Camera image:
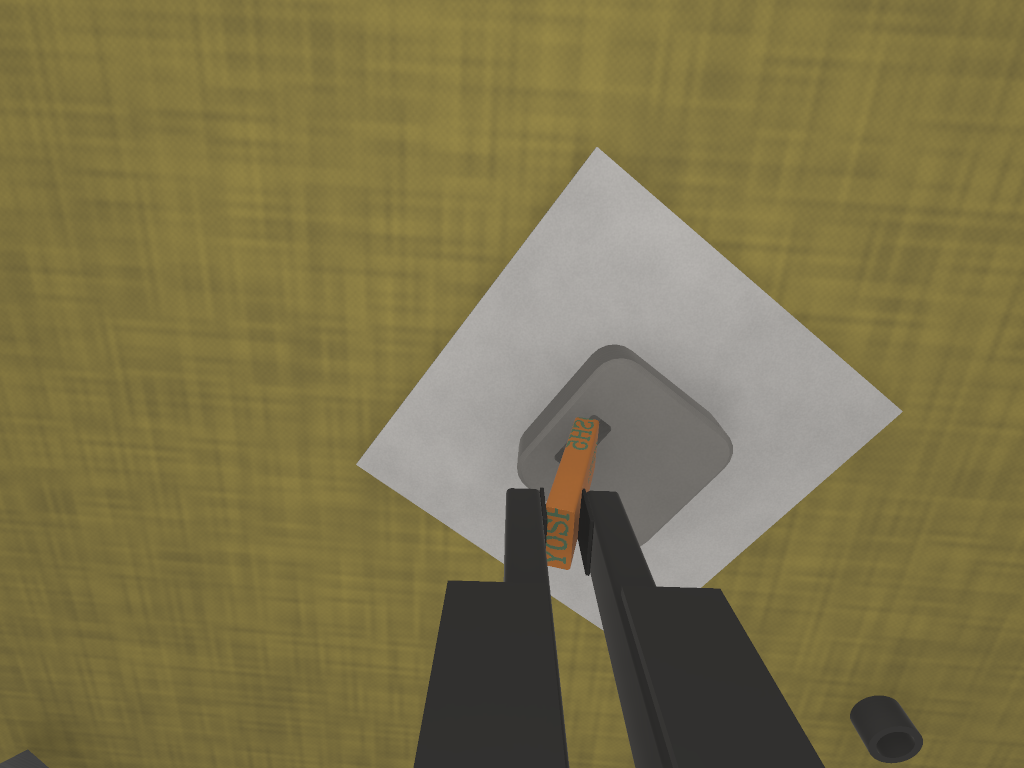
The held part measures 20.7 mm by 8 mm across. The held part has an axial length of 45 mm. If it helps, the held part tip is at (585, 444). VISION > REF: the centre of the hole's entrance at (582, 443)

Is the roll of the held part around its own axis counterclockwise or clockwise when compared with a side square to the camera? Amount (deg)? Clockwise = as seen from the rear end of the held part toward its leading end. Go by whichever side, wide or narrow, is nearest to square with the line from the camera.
9.1° counterclockwise
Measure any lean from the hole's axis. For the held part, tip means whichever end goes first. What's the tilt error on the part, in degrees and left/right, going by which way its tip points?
14.4° right
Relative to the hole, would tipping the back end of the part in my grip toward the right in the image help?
Yes
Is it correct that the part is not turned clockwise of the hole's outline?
Yes
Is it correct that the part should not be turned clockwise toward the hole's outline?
No
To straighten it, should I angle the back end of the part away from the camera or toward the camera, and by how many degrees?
Toward the camera, 5.7 degrees
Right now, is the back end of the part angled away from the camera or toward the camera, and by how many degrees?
Away from the camera, 5.7 degrees
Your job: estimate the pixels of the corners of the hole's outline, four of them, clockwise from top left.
(593, 413), (613, 428), (572, 472), (552, 458)
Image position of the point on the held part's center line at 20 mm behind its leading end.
(574, 480)
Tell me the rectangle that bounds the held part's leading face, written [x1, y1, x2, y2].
[571, 416, 599, 471]
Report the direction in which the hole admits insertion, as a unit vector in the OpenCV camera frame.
[0.05, -0.34, 0.94]
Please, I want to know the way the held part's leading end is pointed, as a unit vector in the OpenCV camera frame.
[0.27, -0.45, 0.85]
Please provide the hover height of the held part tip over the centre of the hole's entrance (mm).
2.4
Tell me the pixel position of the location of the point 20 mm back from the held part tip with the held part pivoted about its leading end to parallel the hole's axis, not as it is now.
(590, 474)
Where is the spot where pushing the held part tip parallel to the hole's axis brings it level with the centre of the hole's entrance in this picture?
(584, 441)
